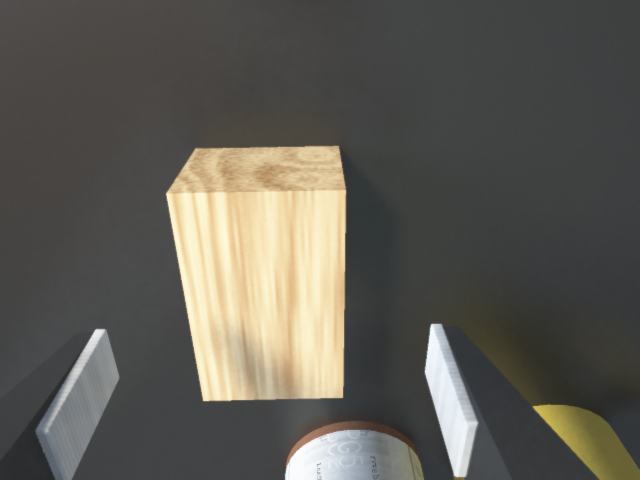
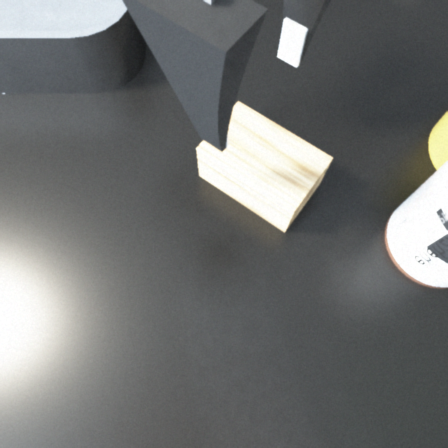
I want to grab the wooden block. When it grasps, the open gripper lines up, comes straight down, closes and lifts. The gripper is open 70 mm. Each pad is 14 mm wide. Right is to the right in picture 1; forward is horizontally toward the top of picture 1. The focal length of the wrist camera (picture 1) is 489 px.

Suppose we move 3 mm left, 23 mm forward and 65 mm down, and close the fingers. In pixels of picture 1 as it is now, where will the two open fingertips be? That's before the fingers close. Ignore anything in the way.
(162, 156) and (383, 154)

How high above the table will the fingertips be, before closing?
9 mm

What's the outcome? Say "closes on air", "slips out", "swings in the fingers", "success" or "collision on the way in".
success

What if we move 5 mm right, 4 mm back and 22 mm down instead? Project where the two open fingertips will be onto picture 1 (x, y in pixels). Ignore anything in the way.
(166, 306) and (429, 302)

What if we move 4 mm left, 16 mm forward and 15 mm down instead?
(106, 256) and (406, 252)

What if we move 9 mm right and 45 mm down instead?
(195, 251) and (425, 247)

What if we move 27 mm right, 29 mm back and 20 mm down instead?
(251, 381) and (494, 377)

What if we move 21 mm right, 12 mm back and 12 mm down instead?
(222, 356) and (493, 351)

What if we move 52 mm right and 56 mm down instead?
(335, 234) and (550, 231)
